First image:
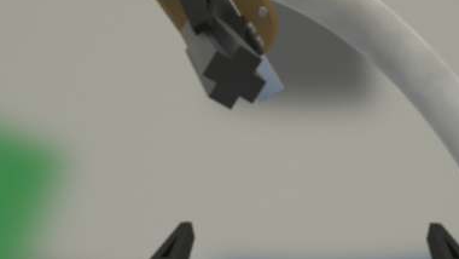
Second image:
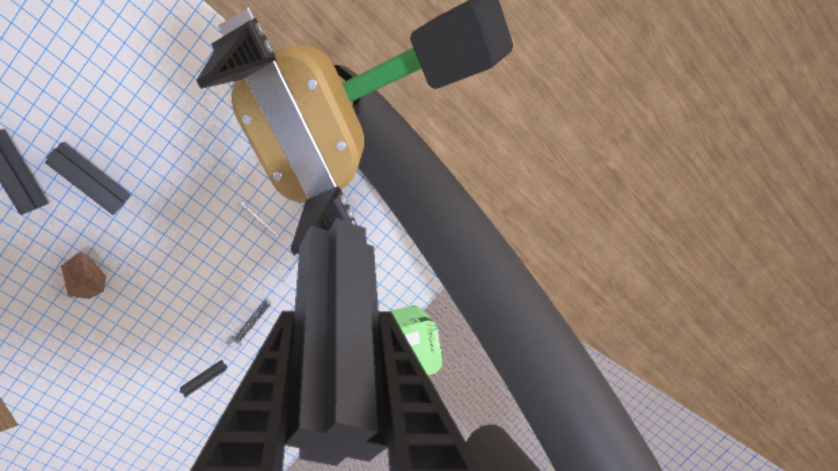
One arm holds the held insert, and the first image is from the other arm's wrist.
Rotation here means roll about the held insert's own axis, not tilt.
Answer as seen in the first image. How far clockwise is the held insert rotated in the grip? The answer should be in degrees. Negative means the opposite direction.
-24.2
